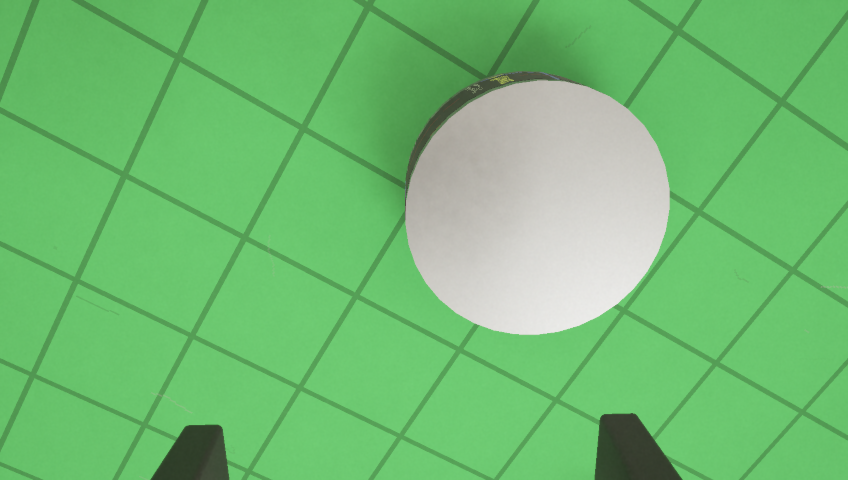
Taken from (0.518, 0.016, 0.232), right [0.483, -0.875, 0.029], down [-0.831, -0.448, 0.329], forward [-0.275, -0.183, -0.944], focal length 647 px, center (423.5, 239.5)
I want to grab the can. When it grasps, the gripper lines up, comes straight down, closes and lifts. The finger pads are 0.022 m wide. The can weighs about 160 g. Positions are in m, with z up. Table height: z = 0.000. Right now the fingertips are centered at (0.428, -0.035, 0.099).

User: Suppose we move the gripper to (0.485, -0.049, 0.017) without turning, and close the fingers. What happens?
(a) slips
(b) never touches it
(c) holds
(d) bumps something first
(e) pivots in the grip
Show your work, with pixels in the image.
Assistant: Open fingertips: (393, 201) and (654, 196)
Their height above the table: 0.017 m
Way in: clear.
The fingers overlap it by 0.018 m from their tips.
Width at the pads: 0.084 m
Once gripped, the pads press on it head-on.
Weight: about 160 g
Center of mass: (527, 201), 0.001 m horizontally from the middle of where it's gripped
The pads can hold that.
Answer: c

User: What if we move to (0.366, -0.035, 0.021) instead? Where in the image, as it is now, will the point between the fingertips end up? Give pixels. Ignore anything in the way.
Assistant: (334, 443)

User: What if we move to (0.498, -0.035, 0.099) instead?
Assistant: (568, 217)

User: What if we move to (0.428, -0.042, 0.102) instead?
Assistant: (439, 475)

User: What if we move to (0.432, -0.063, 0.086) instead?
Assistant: (509, 455)

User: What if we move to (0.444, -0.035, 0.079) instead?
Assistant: (440, 364)

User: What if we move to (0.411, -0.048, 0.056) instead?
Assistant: (422, 422)
